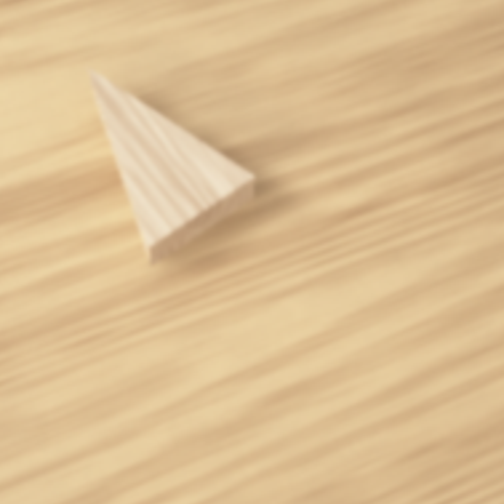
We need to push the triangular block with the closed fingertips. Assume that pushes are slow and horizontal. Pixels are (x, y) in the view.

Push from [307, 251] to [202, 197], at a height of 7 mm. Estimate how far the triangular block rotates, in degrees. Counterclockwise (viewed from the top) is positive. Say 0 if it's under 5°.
0
